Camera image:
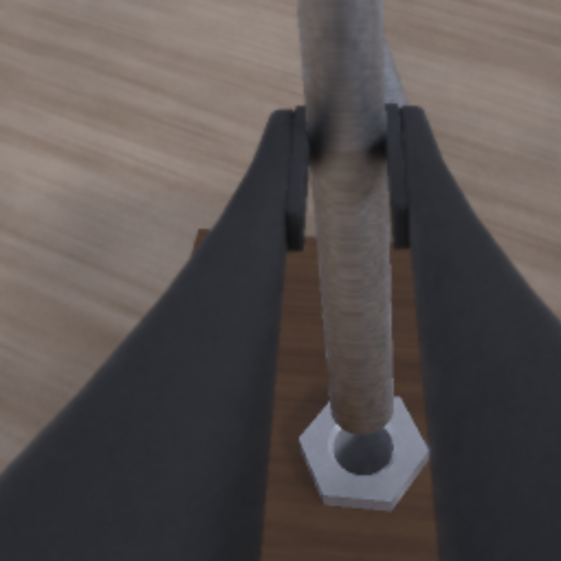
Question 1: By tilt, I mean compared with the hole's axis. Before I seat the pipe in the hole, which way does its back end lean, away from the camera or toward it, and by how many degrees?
Away from the camera, by 4 degrees.

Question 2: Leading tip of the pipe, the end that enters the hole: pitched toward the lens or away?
Toward the lens

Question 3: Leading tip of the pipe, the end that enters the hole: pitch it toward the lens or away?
Away

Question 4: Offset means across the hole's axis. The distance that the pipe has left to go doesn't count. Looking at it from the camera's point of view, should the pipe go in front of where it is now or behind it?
behind

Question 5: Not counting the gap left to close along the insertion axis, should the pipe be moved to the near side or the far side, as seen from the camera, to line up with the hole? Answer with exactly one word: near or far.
far

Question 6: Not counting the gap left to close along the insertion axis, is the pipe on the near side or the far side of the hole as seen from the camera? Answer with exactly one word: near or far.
near
